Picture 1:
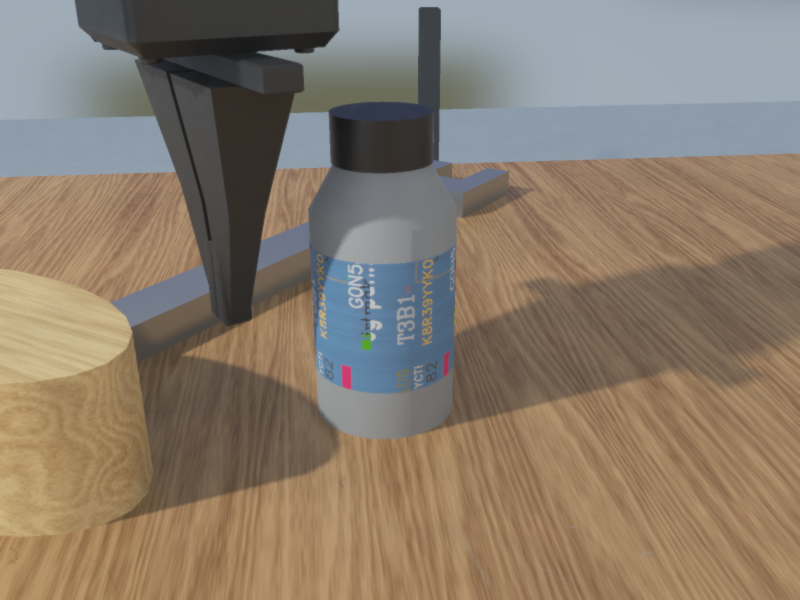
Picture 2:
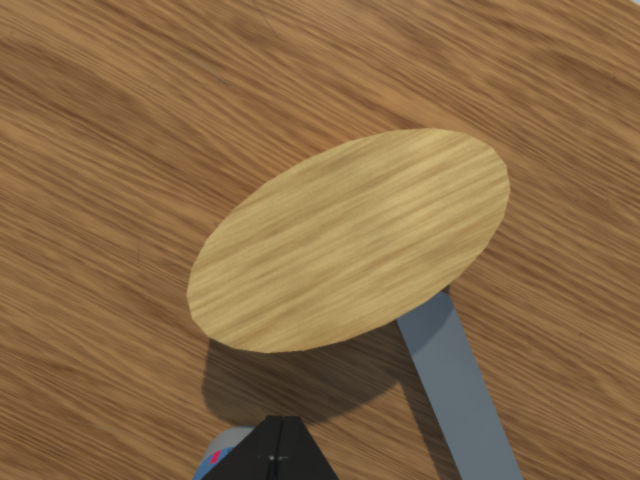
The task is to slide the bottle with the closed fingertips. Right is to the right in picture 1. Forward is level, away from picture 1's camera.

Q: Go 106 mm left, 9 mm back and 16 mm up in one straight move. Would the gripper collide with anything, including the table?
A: Yes
